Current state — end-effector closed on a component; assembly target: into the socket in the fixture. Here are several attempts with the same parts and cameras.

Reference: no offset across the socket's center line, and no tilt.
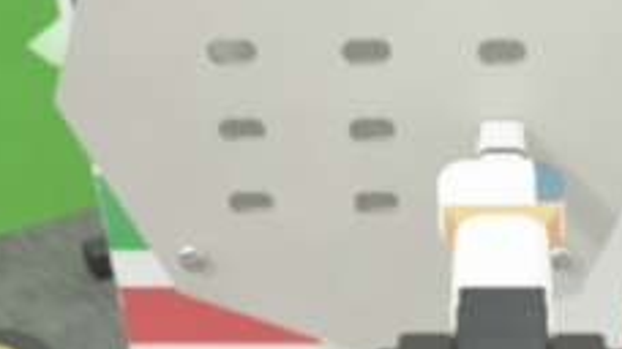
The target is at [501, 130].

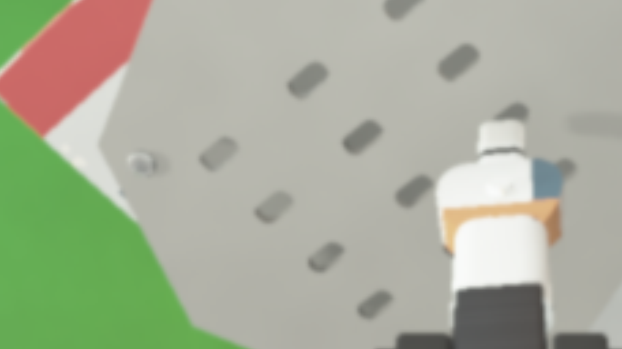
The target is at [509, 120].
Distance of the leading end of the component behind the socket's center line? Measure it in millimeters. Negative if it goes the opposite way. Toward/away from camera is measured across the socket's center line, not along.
-1.4
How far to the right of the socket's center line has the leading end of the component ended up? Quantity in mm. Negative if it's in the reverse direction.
-1.3
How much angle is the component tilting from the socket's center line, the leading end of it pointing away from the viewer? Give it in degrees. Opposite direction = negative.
1.4
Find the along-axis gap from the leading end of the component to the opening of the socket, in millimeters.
7.0 mm

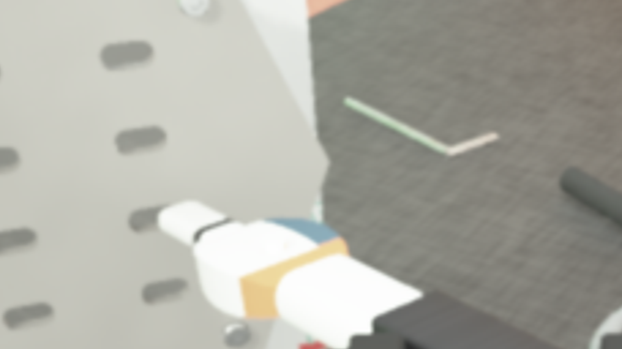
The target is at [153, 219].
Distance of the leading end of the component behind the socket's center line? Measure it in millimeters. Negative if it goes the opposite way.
-1.1
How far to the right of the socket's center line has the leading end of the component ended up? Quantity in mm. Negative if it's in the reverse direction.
3.9
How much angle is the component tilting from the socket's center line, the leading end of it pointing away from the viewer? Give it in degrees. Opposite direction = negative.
1.6
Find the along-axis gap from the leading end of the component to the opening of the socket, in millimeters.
4.1 mm

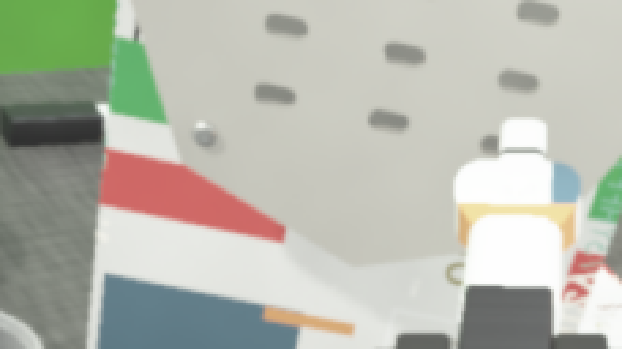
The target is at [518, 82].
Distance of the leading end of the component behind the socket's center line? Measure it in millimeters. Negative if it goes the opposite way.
-2.8
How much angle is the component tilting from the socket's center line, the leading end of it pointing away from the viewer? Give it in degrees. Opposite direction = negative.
1.0
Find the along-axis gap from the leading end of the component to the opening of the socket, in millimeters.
27.8 mm

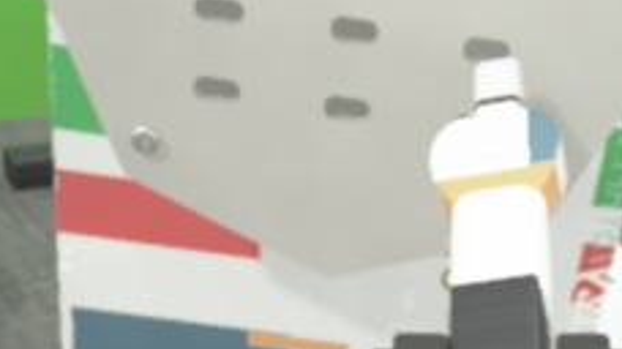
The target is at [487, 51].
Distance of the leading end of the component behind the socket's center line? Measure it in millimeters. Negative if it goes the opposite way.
1.6
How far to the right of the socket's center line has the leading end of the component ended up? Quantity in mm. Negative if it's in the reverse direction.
1.9
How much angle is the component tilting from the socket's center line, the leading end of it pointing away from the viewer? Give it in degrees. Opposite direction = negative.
-10.0
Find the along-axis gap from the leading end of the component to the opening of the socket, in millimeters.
4.3 mm

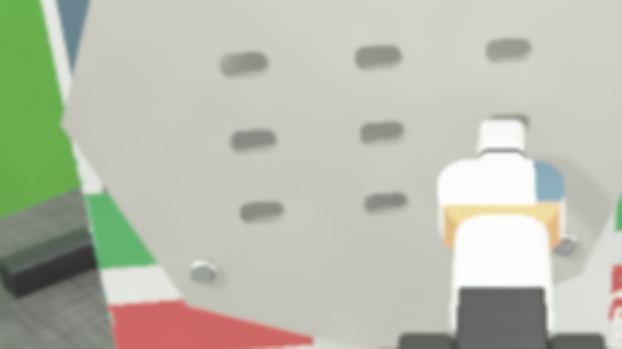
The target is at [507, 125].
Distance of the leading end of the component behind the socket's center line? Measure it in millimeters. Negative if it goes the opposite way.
-3.1
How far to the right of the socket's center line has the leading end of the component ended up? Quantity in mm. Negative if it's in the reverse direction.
-1.3
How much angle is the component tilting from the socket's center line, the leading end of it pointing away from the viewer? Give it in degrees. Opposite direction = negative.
4.1
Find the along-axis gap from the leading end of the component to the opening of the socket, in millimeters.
7.4 mm

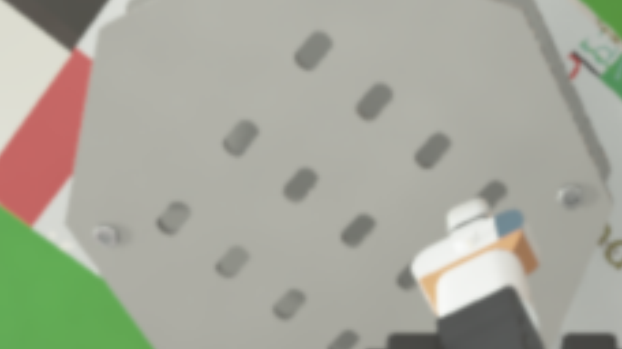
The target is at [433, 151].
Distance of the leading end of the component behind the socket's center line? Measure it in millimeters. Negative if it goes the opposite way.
4.3
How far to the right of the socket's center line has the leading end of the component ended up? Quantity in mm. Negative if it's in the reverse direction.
8.2
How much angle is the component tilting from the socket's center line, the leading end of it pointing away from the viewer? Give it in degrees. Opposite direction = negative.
10.9
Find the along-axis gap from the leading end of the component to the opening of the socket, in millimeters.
13.5 mm
